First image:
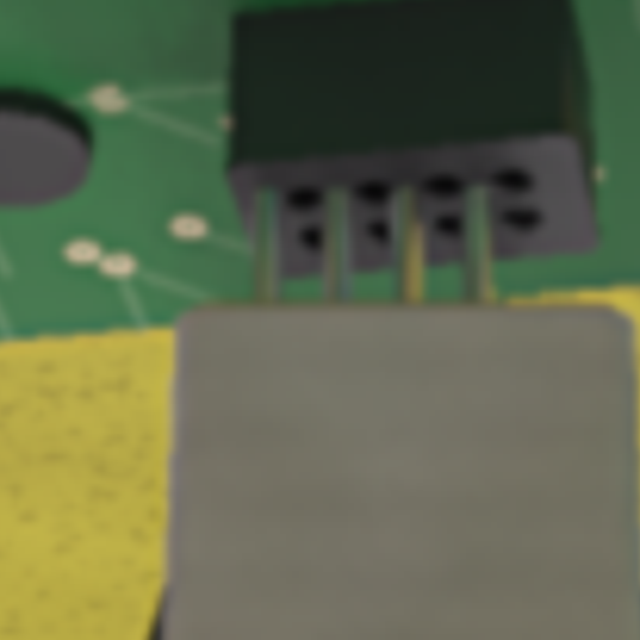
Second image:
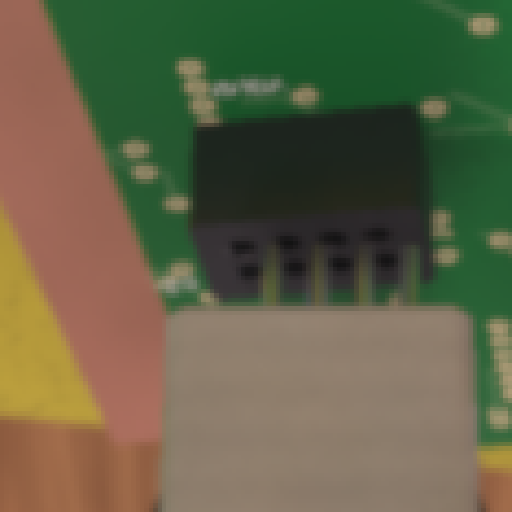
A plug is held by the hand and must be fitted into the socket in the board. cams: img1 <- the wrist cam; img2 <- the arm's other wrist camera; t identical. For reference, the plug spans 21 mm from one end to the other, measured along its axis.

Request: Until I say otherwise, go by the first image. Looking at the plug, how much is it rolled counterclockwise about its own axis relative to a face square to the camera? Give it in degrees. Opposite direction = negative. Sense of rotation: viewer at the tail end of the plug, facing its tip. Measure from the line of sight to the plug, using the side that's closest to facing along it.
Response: 0
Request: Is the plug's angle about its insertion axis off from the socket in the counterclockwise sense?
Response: No.
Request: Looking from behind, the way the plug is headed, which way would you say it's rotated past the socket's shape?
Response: Clockwise.
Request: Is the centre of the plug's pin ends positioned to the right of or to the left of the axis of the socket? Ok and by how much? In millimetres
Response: 1.6 mm left
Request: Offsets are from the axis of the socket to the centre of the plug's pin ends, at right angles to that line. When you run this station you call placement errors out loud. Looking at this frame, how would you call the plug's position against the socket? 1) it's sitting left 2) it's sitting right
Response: 1
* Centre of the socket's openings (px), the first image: (414, 210)
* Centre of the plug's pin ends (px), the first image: (372, 212)
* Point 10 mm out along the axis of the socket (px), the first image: (414, 446)
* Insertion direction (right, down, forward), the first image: [0.00, -0.83, 0.56]
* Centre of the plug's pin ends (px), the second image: (341, 262)
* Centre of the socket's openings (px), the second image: (313, 255)
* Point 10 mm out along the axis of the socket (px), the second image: (313, 410)
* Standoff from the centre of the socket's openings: 0.3 mm
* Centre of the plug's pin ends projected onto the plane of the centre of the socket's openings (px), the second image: (341, 258)
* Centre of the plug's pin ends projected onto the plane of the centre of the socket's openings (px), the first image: (372, 206)
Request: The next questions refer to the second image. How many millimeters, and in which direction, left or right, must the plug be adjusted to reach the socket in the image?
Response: 1.6 mm, left
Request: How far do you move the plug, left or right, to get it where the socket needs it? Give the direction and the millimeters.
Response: 1.6 mm left
